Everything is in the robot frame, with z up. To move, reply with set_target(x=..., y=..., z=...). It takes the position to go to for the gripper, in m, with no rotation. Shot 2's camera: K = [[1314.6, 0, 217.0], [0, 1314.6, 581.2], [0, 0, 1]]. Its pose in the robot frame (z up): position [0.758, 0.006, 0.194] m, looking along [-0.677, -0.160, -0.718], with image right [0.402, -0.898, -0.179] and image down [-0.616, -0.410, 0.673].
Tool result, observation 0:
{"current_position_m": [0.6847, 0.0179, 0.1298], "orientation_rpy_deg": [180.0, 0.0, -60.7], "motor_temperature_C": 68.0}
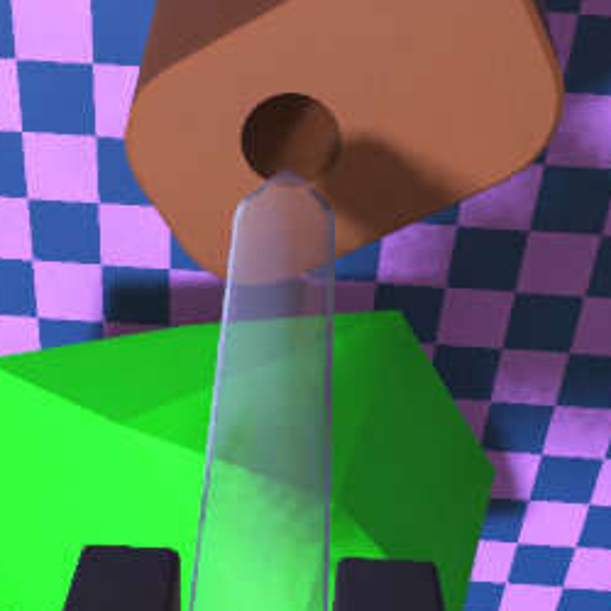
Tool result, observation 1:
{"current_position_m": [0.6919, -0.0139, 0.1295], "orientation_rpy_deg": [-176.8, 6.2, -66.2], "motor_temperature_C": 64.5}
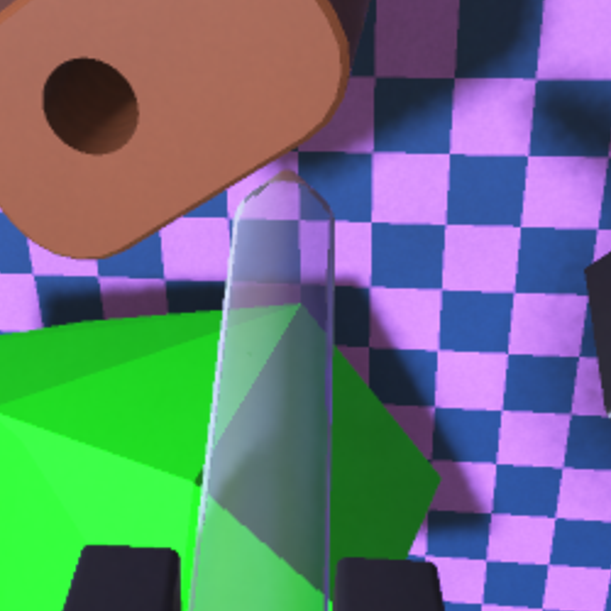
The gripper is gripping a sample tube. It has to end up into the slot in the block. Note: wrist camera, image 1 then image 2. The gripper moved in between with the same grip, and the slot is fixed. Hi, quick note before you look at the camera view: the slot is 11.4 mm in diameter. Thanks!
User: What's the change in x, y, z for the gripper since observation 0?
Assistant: [0.0072, -0.0318, -0.0003]

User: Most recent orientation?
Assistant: [-176.8, 6.2, -66.2]
